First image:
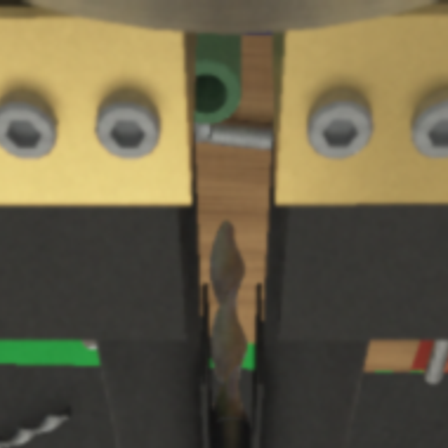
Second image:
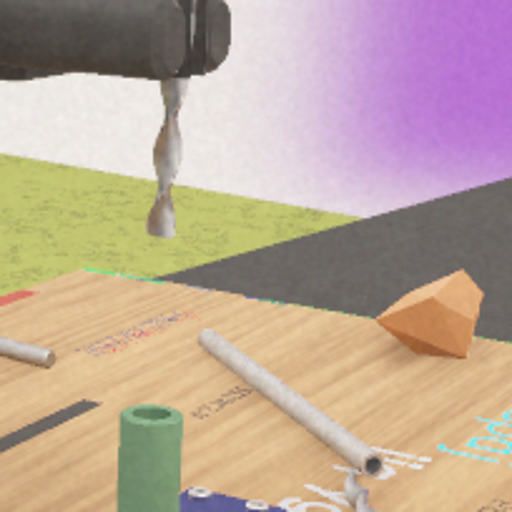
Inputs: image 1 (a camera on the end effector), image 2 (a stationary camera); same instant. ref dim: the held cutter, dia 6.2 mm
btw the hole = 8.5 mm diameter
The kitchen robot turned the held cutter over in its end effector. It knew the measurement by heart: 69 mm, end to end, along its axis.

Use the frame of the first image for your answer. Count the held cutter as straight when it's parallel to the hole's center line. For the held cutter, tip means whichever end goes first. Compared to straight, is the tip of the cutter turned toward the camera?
Yes
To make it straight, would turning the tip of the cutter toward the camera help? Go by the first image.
No
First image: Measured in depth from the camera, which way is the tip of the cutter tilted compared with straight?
Toward the camera
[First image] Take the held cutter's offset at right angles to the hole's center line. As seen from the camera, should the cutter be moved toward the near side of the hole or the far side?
far
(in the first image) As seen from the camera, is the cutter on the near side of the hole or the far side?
near
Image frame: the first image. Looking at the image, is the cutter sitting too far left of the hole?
No
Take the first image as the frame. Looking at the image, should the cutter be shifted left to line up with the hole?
Yes
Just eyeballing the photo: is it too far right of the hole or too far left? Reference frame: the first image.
It's too far right.
